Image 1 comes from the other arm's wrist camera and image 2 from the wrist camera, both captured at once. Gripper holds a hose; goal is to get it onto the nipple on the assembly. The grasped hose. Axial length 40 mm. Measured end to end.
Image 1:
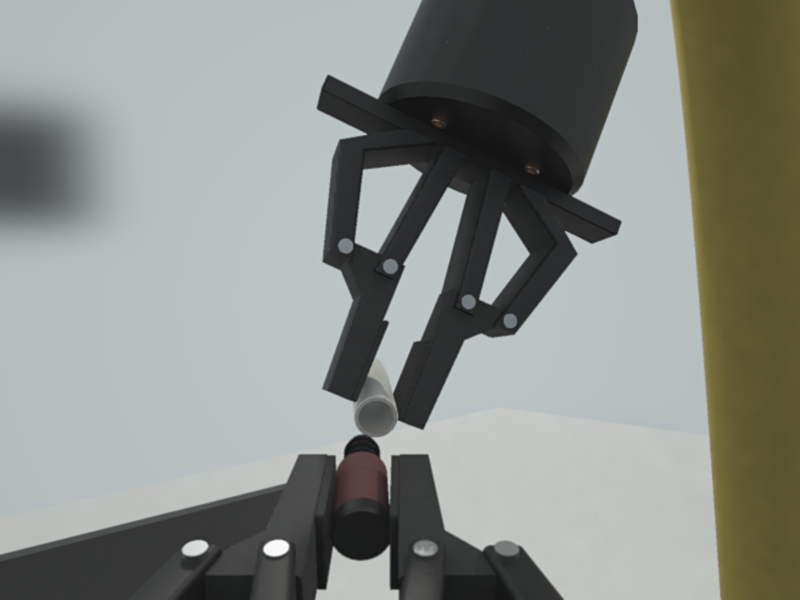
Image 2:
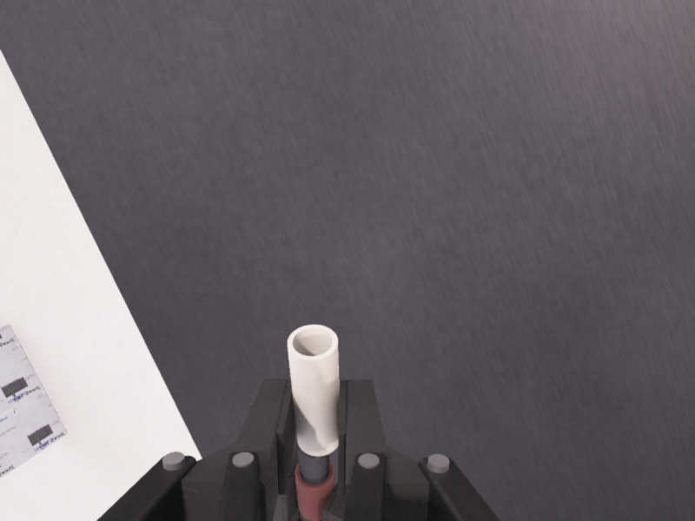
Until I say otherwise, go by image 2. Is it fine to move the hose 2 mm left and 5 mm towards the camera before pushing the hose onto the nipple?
No. That move goes the wrong way. Swing the hose's back end 4° towards the camera, pivoting on its leading end. Move the hose 2 mm left and 5 mm away from the camera. Then guide it straight on.
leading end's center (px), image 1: (376, 417)
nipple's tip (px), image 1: (362, 447)
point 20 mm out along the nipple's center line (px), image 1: (362, 416)
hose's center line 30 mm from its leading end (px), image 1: (370, 383)
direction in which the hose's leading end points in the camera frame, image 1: [0.10, 0.21, -0.97]
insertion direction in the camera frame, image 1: [0.05, 0.26, -0.96]
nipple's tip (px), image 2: (313, 446)
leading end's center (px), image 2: (319, 438)
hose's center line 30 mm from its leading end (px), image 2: (314, 368)
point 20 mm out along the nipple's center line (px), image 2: (311, 409)
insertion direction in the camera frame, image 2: [-0.01, 0.77, 0.64]
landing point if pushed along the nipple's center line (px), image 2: (320, 460)
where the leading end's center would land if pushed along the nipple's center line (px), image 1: (376, 436)
